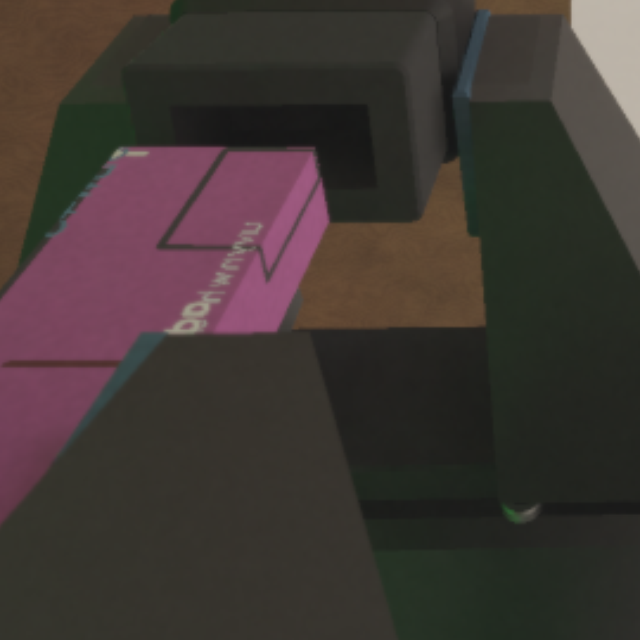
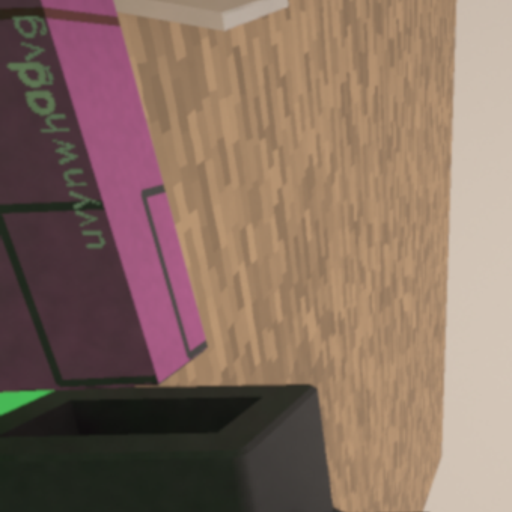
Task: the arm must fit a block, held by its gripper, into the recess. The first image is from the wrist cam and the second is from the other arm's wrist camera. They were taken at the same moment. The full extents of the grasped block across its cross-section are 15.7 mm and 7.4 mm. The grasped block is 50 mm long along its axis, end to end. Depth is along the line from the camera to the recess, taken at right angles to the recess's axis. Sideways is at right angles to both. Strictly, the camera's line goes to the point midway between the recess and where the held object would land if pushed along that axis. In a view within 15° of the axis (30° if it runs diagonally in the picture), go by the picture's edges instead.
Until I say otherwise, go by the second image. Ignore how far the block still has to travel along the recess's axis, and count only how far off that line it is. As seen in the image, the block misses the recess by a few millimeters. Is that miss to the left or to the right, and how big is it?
To the left, 2.9 mm
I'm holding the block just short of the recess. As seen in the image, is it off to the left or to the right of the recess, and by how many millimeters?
To the left, 2.9 mm
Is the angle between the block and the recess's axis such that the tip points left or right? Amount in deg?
right, 5 deg
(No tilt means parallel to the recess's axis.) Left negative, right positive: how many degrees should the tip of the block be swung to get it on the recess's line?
-5°
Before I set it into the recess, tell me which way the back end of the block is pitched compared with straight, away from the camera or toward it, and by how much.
Toward the camera by 4°
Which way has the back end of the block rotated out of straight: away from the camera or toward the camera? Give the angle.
Toward the camera, 4°
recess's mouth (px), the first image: (275,148)
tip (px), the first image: (228,182)
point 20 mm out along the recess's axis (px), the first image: (184,281)
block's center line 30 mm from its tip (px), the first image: (39,475)
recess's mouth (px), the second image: (139,415)
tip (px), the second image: (84,372)
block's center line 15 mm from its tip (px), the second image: (15,176)
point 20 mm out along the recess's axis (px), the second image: (83,160)
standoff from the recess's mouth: 4.1 mm
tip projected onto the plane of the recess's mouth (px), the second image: (96,420)
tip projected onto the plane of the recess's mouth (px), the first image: (244,159)
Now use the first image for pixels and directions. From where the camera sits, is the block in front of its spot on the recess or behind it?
behind
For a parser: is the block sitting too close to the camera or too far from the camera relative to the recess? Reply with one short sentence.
It is too far from the camera.
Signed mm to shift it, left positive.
-1.5 mm
